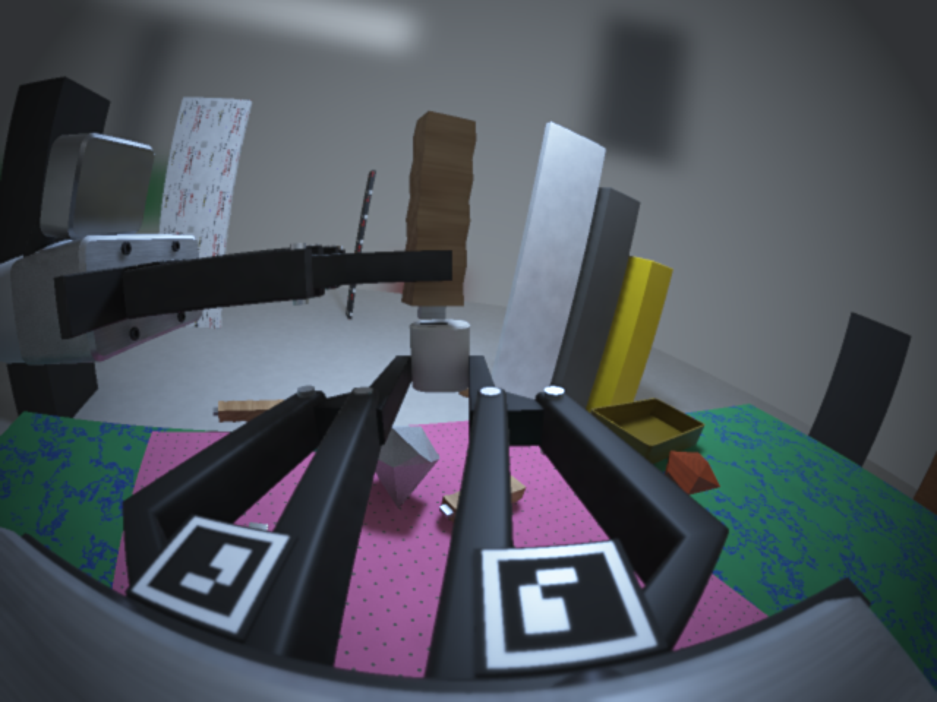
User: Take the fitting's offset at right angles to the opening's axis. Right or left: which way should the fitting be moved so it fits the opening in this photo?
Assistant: right

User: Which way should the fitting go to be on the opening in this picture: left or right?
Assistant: right

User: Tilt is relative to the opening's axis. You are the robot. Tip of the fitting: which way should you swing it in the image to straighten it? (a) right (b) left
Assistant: a
